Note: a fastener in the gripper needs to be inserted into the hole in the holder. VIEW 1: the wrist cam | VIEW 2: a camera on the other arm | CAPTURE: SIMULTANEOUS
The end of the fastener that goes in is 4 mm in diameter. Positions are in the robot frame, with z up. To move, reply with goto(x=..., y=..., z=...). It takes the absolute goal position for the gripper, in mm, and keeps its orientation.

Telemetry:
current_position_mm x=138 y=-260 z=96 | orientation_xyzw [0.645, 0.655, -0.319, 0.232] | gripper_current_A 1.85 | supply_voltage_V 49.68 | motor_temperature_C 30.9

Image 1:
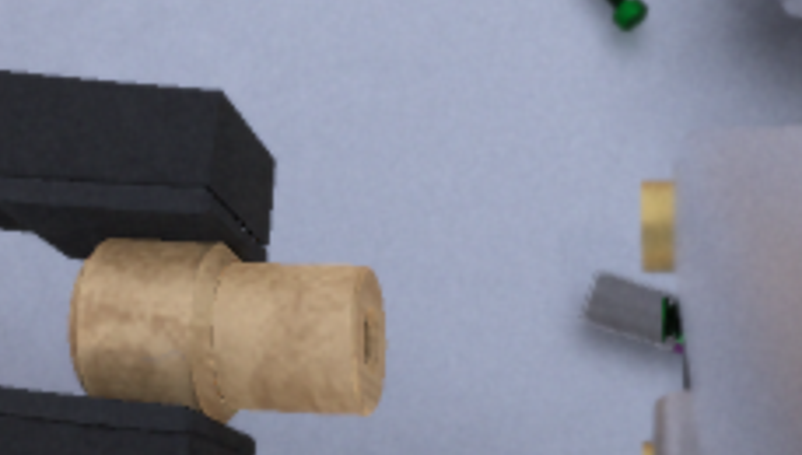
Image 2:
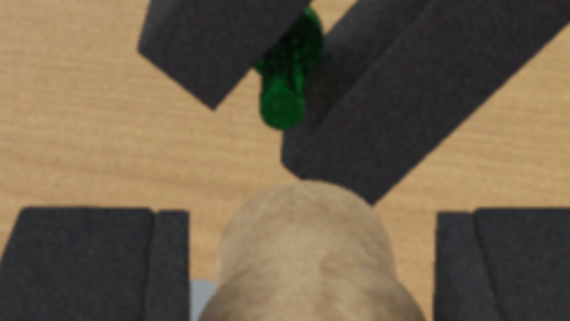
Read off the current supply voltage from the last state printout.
49.68 V
